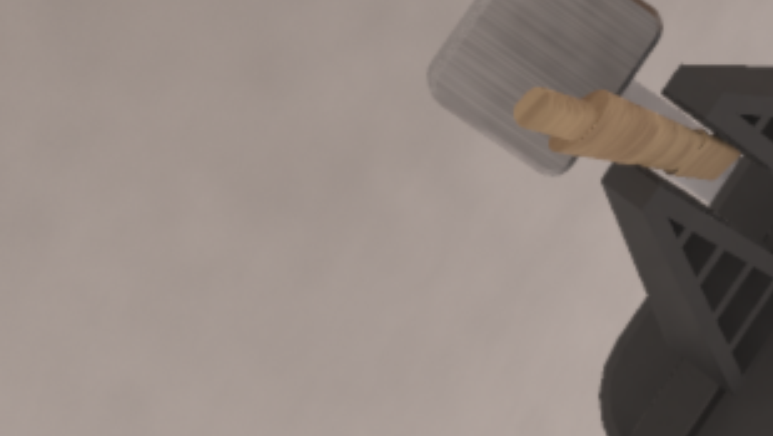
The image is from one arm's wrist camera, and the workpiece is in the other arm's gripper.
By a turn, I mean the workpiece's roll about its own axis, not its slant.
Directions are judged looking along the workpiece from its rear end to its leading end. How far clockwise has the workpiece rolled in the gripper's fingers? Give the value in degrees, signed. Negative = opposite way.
-14
